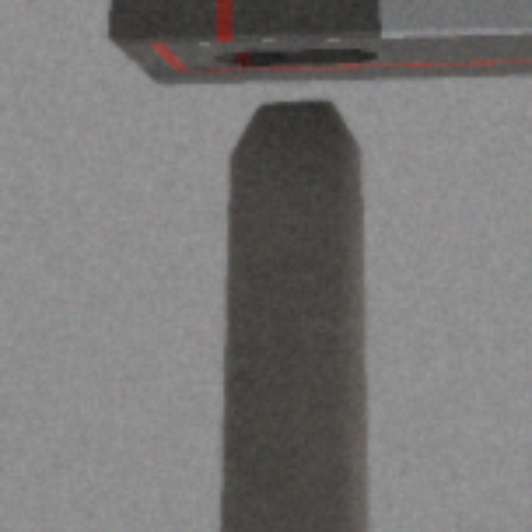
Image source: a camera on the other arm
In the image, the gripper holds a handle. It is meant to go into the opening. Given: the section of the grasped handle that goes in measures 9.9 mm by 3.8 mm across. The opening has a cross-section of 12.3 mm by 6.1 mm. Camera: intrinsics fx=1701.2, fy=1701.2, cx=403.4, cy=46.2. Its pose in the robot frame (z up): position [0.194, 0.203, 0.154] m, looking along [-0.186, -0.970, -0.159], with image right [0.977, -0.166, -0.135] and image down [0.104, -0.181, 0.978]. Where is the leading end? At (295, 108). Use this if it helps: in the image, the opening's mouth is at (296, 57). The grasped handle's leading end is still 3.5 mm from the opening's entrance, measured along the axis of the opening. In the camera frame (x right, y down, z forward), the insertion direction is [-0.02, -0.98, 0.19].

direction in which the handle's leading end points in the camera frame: [-0.03, -0.86, 0.50]
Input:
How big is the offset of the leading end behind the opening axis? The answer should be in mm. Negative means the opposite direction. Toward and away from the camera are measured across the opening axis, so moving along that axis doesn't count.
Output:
2
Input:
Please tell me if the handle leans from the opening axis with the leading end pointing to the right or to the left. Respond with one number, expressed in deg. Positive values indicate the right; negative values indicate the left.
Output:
1
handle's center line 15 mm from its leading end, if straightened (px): (297, 308)
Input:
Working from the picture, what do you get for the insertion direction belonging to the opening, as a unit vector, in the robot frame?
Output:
[-0.16, 0.00, -0.99]
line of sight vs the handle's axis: 62°
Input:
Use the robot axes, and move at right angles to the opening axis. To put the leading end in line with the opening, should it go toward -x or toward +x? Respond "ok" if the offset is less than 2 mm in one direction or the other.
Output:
ok
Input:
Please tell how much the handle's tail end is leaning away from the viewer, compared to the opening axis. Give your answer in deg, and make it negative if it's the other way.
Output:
-20
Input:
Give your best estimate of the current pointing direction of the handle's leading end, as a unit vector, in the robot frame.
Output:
[-0.21, -0.33, -0.92]
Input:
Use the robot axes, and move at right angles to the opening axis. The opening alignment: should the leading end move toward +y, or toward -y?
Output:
+y
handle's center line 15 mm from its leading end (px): (295, 294)
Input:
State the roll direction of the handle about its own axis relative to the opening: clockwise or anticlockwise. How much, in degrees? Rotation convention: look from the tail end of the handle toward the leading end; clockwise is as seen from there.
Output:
3° anticlockwise
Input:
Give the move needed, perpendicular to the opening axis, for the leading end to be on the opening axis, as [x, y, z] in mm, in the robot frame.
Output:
[0.5, 2.0, -0.1]
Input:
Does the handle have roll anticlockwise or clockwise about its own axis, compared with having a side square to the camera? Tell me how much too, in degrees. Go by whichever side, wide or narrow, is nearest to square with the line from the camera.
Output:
9° anticlockwise
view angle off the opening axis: 80°
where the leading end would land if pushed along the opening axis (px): (295, 62)
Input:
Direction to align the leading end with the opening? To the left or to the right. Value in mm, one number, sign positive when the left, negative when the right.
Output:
0
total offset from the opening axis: 2 mm
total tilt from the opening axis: 20°
